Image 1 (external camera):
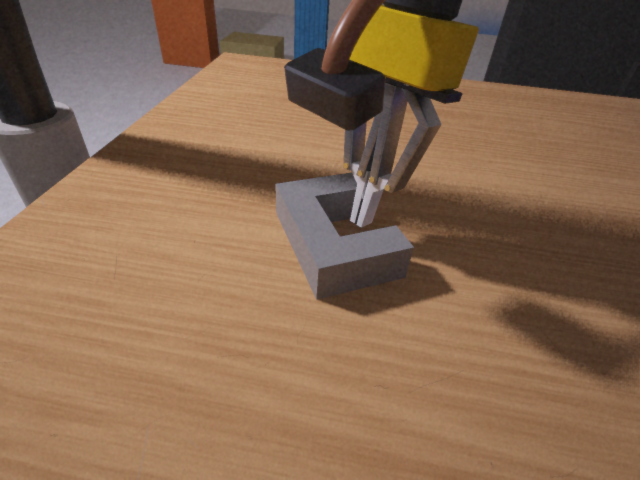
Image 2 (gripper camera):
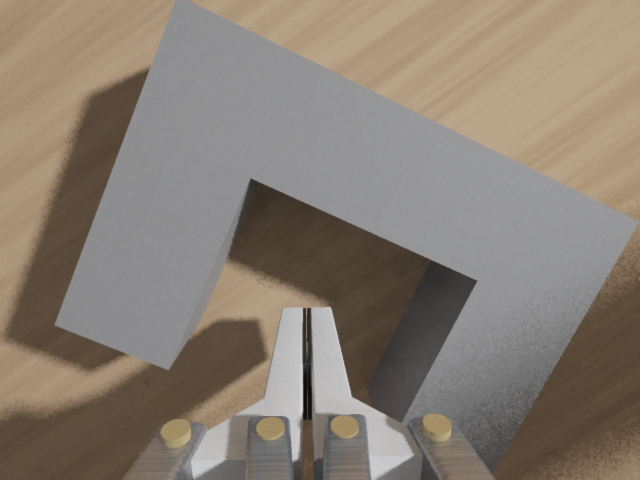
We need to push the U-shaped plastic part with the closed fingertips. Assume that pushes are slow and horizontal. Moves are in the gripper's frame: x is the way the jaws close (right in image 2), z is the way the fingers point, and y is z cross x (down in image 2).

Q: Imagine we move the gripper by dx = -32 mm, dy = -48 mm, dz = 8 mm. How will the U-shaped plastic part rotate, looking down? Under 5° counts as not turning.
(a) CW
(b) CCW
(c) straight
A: a

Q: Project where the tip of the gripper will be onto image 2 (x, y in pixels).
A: (170, 144)

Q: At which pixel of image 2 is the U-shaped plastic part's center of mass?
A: (351, 234)
